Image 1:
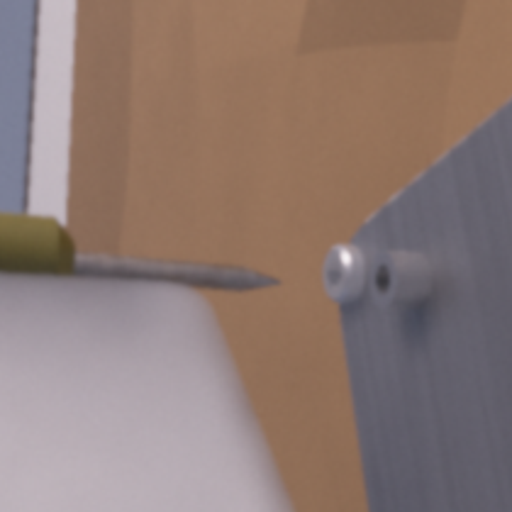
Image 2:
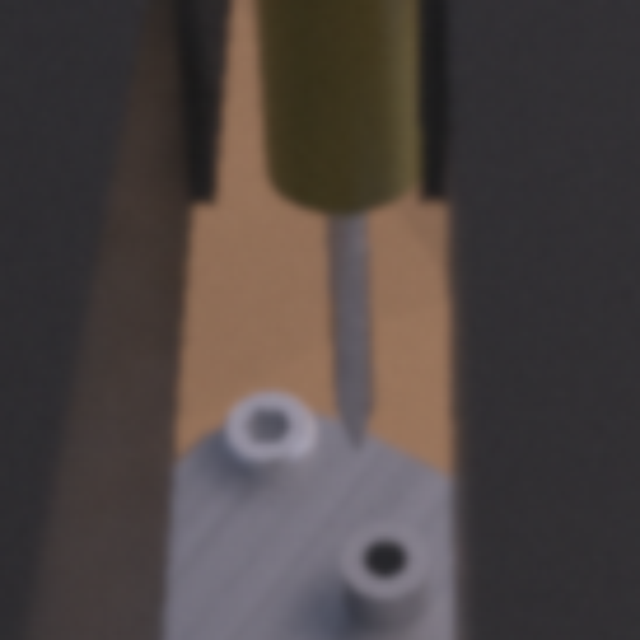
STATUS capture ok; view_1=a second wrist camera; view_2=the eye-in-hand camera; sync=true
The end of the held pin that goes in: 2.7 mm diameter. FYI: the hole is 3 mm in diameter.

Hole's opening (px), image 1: (382, 279)
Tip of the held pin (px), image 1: (281, 282)
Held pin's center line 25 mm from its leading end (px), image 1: (31, 260)
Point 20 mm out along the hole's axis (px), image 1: (185, 272)
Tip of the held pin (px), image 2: (357, 448)
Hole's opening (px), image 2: (385, 559)
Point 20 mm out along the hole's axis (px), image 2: (379, 350)
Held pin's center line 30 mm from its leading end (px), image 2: (339, 67)
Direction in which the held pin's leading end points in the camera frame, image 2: [0.02, 0.88, 0.48]
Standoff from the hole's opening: 10 mm
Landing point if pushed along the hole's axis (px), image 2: (360, 545)
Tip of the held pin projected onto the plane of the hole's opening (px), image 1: (374, 285)

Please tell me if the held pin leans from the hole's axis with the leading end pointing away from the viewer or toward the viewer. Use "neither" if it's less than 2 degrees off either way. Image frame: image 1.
Toward

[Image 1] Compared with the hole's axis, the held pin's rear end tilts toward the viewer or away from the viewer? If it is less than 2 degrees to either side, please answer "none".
Away

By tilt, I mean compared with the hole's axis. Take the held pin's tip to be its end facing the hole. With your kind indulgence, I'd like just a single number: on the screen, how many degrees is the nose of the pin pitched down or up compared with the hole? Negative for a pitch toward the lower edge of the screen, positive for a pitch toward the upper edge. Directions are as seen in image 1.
-3°

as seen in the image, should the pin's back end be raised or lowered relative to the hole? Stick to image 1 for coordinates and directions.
it should be lowered.

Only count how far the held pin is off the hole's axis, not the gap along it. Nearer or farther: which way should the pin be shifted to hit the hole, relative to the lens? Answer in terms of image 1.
Nearer

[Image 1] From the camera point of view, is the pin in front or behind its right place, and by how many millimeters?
Behind, 2 mm

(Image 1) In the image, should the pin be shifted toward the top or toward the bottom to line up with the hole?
Toward the top

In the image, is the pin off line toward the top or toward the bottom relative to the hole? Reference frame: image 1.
Toward the bottom

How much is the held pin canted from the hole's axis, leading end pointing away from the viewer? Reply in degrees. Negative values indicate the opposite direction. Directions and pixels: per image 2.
-6
